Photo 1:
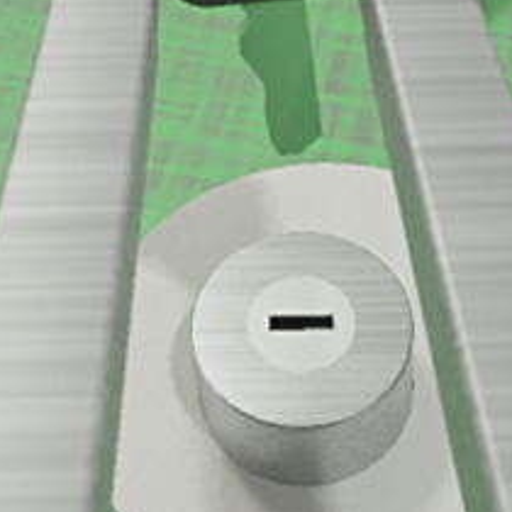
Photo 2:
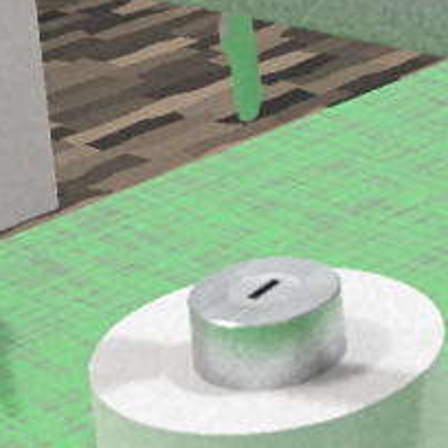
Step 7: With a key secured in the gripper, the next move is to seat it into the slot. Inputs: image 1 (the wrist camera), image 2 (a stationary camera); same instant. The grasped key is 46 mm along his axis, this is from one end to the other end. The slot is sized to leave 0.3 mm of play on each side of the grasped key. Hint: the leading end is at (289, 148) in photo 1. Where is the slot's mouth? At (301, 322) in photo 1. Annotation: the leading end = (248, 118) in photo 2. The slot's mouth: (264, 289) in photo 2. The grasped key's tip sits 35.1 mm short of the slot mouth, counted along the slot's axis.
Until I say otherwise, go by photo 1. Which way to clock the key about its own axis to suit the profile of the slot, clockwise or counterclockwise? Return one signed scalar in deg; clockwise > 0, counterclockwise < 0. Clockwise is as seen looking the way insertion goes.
3

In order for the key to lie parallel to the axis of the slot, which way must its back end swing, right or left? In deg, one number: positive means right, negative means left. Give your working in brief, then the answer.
Leading end at (289, 148)
20 mm back along its center line: (271, 28)
If it were straight, that would be at (281, 29)
The difference has a component of 10.3 px left
At about 8.89 px/mm, that's 10.3 / 8.89 = 1.2 mm
Its back end leans asin(1.2 / 20) = 3° that way, so its leading end points right
Final answer: 3
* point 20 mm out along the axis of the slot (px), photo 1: (294, 227)
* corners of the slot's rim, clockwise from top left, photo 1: (267, 315), (334, 313), (335, 330), (267, 331)
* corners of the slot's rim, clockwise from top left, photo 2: (245, 297), (272, 278), (283, 280), (255, 299)
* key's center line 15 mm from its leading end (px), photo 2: (237, 45)
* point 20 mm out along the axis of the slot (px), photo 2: (255, 192)
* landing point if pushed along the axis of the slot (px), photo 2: (264, 289)
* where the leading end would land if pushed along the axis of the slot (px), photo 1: (301, 323)

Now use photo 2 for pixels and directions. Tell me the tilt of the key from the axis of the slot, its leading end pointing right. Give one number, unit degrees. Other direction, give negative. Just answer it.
3
